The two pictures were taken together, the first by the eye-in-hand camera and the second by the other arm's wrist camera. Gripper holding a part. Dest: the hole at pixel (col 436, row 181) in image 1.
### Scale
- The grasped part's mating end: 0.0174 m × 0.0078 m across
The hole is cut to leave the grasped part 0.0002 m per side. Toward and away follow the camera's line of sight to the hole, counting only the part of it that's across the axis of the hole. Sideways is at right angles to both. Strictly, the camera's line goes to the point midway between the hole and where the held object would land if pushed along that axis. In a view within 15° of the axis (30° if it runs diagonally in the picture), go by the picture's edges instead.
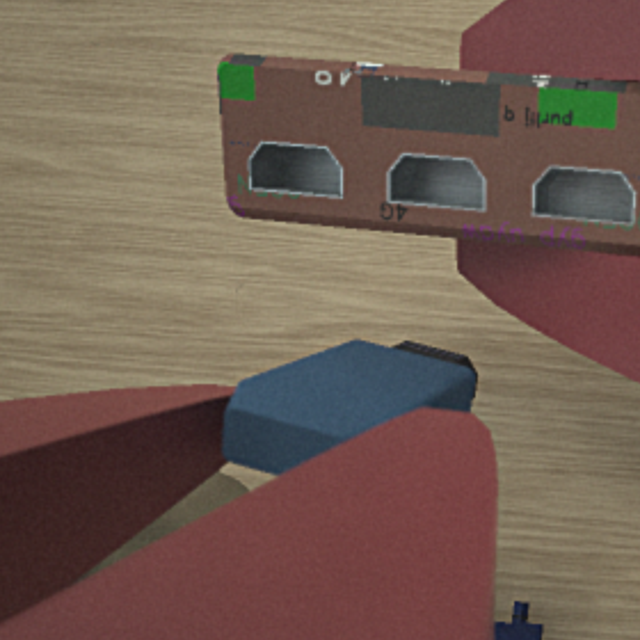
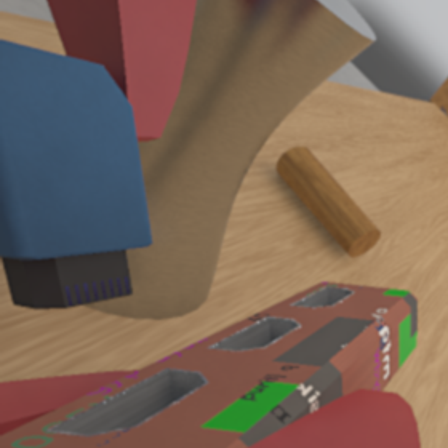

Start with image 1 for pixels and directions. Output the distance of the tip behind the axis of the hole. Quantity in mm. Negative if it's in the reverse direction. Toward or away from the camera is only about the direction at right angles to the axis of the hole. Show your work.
Image 1: tip at (434, 367), hole at (436, 181)
Image 2: tip at (84, 298), hole at (262, 333)
Let g be the gap along the axis, d the offset away from image 1's camera, and s the offset downward in image 1
s ≈ 32.3 mm
In image 1 it looks 1.7 mm out along the axis: 0.4 g + 0.87 d - 0.29 s = 1.7
In image 2 it looks 9.6 mm out along the axis: 0.94 g + 0.33 d + 0.07 s = 9.6
Solving: g = 4.0 mm, d = 10.9 mm
Answer: +10.9

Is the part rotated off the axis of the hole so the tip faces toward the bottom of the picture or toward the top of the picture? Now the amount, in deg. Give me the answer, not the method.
1 deg down

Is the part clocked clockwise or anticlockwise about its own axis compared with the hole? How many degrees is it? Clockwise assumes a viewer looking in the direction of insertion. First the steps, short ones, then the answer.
Across its tip, its midline runs from (432, 386) to (437, 347)
Matched to the hole, that would run from (434, 387) to (435, 347)
So it's rolled about 7° clockwise
Answer: 7 deg clockwise

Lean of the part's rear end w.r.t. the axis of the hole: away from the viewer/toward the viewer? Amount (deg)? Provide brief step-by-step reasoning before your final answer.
If it were straight, the part would be seen about 29° from end-on
It's seen about 30° from end-on
Its rear end leans 30 - 29 = 1° away from the viewer, so its tip points toward the viewer
Answer: 1 deg away
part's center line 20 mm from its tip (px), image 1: (377, 398)
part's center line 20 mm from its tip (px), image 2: (62, 190)
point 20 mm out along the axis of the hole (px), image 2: (250, 229)
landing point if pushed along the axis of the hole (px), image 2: (89, 317)
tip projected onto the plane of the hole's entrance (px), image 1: (443, 362)
